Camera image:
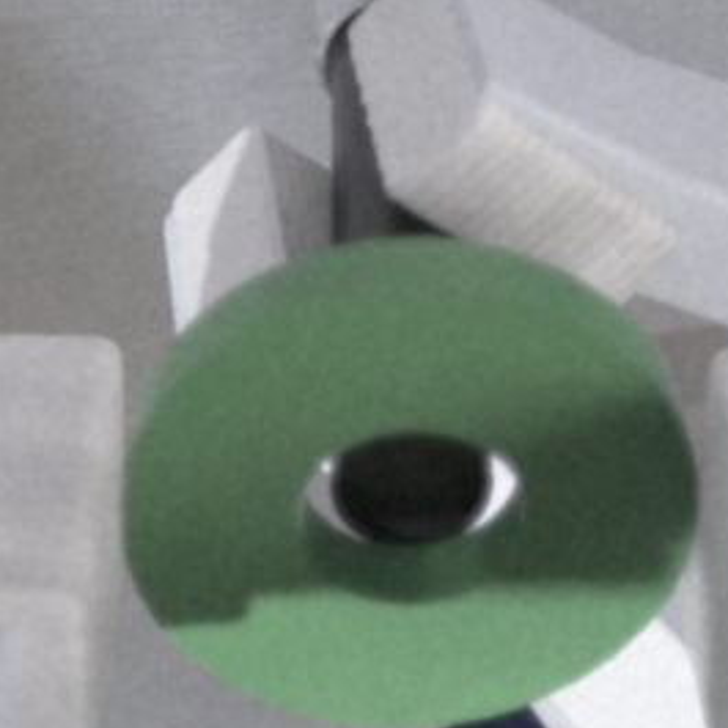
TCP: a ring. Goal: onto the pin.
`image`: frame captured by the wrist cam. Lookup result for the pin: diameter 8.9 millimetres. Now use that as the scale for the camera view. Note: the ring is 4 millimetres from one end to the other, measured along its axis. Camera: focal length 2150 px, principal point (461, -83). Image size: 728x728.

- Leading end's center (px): (409, 463)
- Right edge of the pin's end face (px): (494, 481)
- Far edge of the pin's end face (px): (415, 549)

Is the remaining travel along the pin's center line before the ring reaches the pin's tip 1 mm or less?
Yes
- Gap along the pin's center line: 0.8 mm

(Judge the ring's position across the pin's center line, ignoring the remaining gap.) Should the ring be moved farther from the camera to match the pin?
Yes
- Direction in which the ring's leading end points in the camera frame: [-0.05, -0.46, 0.89]

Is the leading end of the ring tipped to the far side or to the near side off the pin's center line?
Near side
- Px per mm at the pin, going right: 18.6
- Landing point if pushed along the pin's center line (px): (408, 454)
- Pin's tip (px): (412, 485)

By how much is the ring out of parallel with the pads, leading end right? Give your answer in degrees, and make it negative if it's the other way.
0.1
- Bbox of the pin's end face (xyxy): [330, 419, 493, 550]
